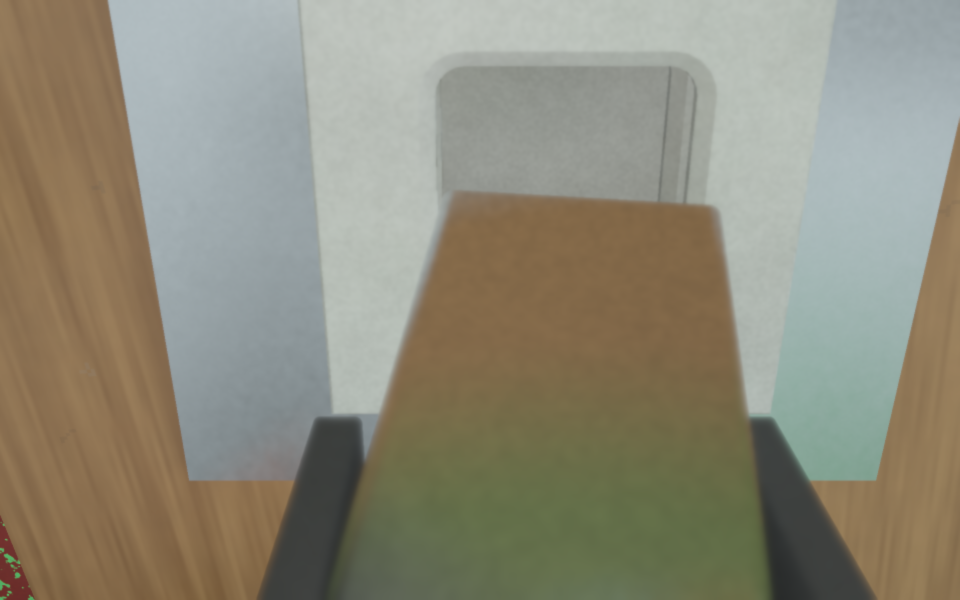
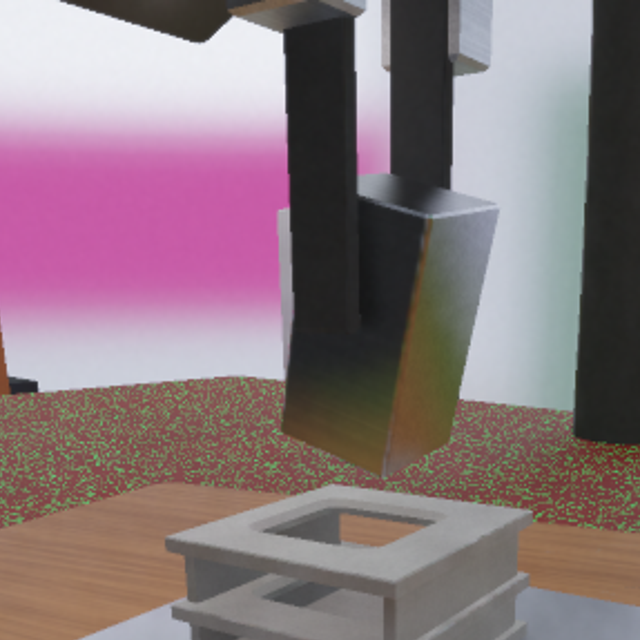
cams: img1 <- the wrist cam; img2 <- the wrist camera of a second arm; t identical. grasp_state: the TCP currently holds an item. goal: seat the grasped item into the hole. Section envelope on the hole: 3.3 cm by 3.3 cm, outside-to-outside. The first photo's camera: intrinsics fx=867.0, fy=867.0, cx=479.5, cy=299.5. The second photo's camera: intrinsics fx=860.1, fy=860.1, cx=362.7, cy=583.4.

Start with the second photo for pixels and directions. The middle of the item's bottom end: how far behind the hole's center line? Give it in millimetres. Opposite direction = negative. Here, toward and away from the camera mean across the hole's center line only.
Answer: -3.4
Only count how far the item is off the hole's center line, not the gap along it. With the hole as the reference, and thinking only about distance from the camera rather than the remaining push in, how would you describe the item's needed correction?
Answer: Further from the camera
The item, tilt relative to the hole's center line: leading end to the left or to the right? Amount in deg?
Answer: Left, 9°
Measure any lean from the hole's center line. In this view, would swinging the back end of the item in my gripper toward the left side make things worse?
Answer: No
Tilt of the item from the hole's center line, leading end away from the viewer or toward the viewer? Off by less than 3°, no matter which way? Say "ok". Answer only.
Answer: Away
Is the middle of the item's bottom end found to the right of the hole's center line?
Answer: Yes
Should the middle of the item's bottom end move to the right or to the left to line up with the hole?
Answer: Left
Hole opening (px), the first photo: (563, 198)
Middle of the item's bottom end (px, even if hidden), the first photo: (573, 300)
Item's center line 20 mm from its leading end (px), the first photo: (562, 437)
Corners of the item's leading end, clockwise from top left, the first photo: (448, 191), (716, 207), (680, 394), (457, 375)
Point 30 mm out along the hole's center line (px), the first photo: (589, 291)
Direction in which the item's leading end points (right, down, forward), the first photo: [0.13, -0.65, 0.75]
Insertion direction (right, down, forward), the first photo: [0.00, -0.41, 0.91]
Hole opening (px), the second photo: (348, 520)
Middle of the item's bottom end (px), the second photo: (366, 438)
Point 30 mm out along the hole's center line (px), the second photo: (346, 391)
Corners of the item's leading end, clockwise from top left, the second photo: (281, 433), (352, 403), (447, 442), (382, 478)
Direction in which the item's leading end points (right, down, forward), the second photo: [-0.14, 0.82, 0.56]
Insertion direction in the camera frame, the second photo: [0.01, 0.95, 0.32]
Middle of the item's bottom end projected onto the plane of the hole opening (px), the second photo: (367, 524)
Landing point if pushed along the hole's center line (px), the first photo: (558, 237)
